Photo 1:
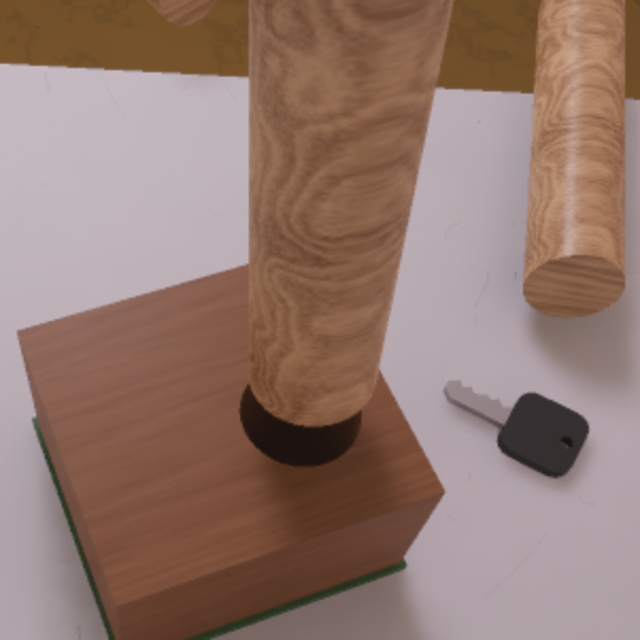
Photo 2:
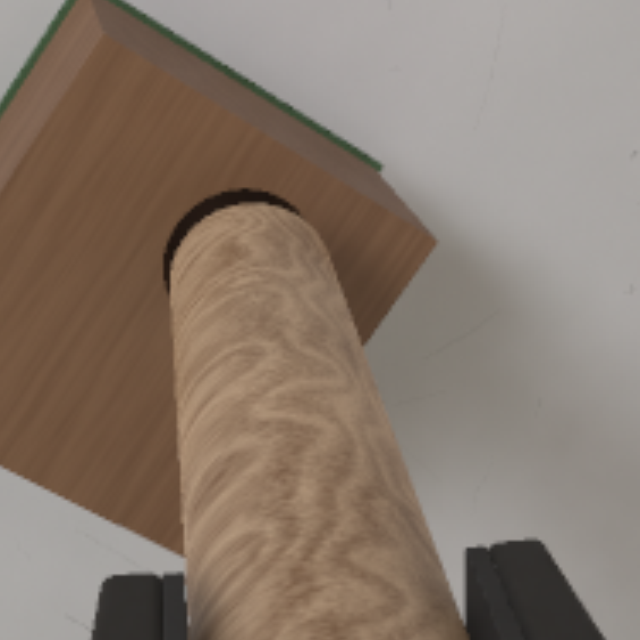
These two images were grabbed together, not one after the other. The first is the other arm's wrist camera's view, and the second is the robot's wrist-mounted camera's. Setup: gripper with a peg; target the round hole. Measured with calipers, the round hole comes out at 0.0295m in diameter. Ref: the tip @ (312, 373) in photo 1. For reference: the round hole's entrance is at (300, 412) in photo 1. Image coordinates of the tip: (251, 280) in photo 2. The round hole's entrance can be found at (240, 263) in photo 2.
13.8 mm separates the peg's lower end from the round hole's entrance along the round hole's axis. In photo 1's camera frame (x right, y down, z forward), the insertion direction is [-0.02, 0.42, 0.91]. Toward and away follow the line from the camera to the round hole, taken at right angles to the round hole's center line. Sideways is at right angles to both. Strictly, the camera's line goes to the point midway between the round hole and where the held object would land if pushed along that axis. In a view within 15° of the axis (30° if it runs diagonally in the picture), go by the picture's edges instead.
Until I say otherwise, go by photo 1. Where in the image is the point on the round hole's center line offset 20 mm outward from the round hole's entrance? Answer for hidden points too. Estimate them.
(313, 366)
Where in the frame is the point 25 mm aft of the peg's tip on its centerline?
(319, 299)
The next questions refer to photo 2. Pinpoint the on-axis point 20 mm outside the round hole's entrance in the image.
(261, 306)
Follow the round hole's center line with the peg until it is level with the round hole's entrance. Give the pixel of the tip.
(237, 252)
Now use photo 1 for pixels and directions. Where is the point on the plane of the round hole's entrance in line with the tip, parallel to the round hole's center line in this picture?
(303, 404)
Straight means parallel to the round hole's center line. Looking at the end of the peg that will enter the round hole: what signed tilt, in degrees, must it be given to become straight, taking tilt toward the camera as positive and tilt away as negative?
-3°
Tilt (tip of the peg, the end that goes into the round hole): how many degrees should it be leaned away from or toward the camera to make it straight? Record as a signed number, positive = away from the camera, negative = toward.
3°
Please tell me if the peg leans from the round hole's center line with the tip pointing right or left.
right
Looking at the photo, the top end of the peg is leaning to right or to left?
left
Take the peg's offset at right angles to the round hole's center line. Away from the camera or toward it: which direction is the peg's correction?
Toward the camera.
